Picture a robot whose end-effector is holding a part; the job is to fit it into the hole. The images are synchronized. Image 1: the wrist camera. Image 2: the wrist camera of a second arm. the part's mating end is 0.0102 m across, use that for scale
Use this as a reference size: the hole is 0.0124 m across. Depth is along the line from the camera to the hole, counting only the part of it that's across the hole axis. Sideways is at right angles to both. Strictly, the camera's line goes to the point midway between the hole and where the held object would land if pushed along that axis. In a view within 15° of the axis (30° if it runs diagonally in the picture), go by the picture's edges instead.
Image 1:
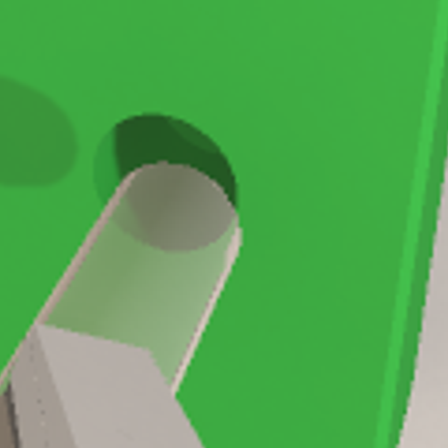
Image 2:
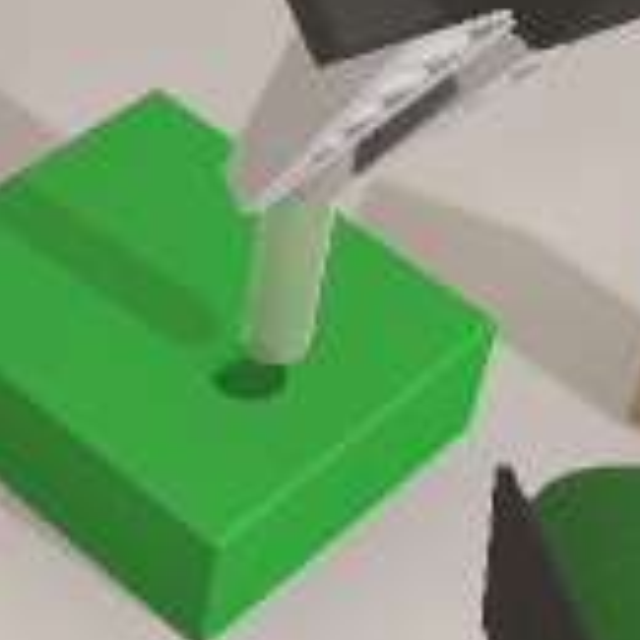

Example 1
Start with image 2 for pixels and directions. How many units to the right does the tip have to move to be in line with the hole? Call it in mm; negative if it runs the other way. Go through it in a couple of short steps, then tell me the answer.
Tip at [274, 342], hole at [247, 370]
Gap along the axis ≈ 7.7 mm
Pushed straight in, it lands at [268, 376]
Its miss has a component of 22.2 px to the right
Scale that way ≈ 6.51 px/mm
Offset = 22.2 / 6.51 = 3.4 mm
So: -3.4
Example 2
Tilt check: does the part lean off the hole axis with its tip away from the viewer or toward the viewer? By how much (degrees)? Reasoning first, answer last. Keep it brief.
Tip at [274, 342]
30 mm back along its center line: [300, 199]
If it were straight, that would be at [300, 197]
The difference has a component of 2.4 px toward the viewer
At about 4.79 px/mm, that's 2.4 / 4.79 = 0.5 mm
Its back end leans asin(0.5 / 30) = 1° that way, so its tip points away from the viewer
So: away, 1°
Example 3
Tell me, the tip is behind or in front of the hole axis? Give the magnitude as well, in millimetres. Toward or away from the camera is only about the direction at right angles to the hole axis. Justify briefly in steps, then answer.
Image 2: tip at [274, 342], hole at [247, 370]
Image 1: tip at [178, 217], hole at [163, 183]
Let g be the gap along the axis, d the offset away from image 2's camera, and s the offset to the right in image 2
s ≈ 3.4 mm
In image 2 it looks 4.8 mm out along the axis: 0.68 g + 0.73 d - 0.01 s = 4.8
In image 1 it looks 1.6 mm out along the axis: 0.5 g - 0.47 d - 0.72 s = 1.6
Solving: g = 7.6 mm, d = -0.5 mm
So: in front, 0.5 mm
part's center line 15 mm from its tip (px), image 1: [126, 314]
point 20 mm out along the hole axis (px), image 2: [262, 279]
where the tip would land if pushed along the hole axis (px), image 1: [201, 176]
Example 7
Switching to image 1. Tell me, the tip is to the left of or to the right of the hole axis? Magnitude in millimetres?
right, 2.3 mm
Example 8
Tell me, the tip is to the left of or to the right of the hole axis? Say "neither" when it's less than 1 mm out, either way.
right
